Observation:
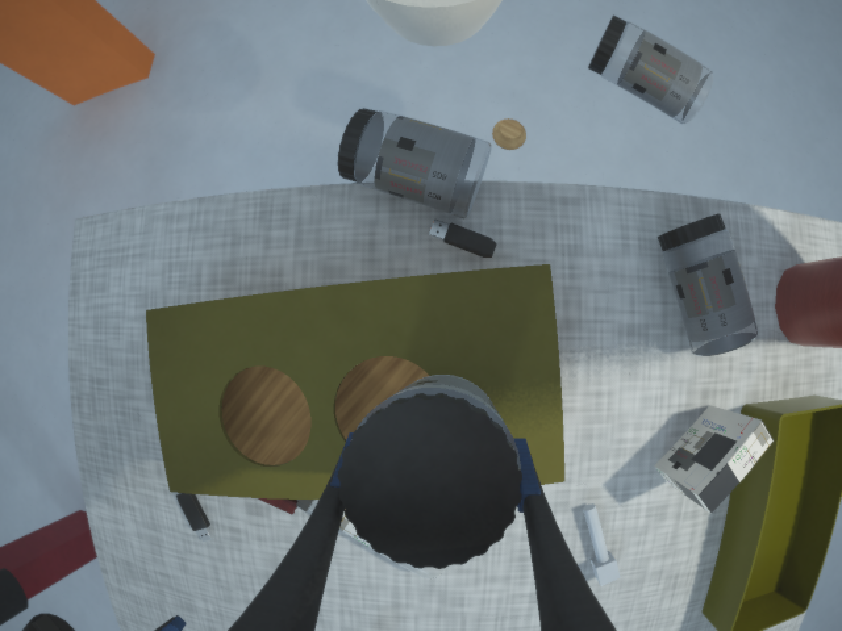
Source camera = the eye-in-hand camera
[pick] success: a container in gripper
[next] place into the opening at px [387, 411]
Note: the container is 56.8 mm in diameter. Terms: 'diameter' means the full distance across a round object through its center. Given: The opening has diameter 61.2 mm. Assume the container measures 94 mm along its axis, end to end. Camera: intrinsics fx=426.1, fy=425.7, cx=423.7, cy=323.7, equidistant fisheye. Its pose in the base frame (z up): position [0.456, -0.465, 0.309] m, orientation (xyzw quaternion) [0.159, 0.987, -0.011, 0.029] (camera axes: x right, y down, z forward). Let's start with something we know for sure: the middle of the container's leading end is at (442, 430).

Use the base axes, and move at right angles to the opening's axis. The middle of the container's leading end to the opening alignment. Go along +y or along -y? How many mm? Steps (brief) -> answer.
Move right ≈ -30.6 mm, along [-0.95, 0.31, 0.00]
Move down in the image ≈ -5.6 mm, along [0.31, 0.95, 0.00]
y: -30.6 × 0.31 + -5.6 × 0.95 = -14.8 mm
Answer: 14.8 mm -y

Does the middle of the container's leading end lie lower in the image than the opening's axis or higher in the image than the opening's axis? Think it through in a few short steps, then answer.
Leading end at (442, 430), opening at (387, 411)
Gap along the axis ≈ 18.2 mm
Pushed straight in, it lands at (443, 422)
Its miss has a component of 10.0 px down in the image
Scale that way ≈ 1.78 px/mm
Offset = 10.0 / 1.78 = 5.6 mm
Answer: Lower

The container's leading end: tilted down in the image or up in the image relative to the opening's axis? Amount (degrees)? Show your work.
Leading end at (442, 430)
50 mm back along its center line: (437, 453)
If it were straight, that would be at (440, 459)
The difference has a component of 6.4 px up in the image
At about 2.43 px/mm, that's 6.4 / 2.43 = 2.6 mm
Its tail end leans asin(2.6 / 50) = 3° that way, so its leading end points down in the image
Answer: 3 deg down

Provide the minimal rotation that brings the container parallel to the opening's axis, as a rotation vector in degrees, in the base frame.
[-3, 0, 0]

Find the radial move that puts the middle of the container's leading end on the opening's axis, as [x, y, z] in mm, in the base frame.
[27.3, -14.9, 0.0]

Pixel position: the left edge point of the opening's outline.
(333, 409)

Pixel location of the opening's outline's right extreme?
(443, 412)

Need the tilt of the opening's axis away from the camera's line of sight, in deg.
14

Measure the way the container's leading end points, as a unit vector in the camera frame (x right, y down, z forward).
[0.09, 0.06, 0.99]

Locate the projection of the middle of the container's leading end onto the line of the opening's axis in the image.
(382, 418)
